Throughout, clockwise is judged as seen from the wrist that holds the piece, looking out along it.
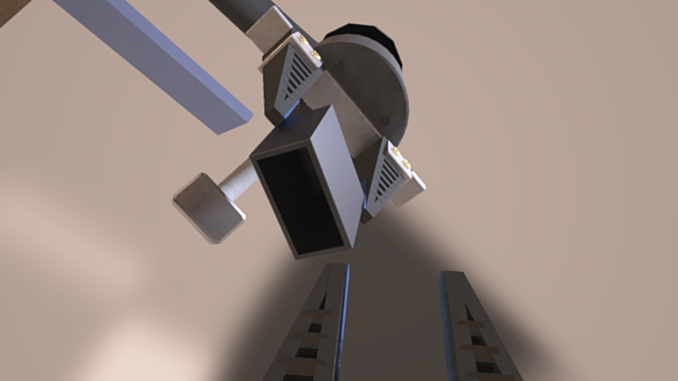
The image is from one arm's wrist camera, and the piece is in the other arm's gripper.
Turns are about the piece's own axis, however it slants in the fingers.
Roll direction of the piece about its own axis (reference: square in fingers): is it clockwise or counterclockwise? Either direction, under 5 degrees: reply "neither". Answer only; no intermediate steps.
counterclockwise
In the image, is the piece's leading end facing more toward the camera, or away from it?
toward
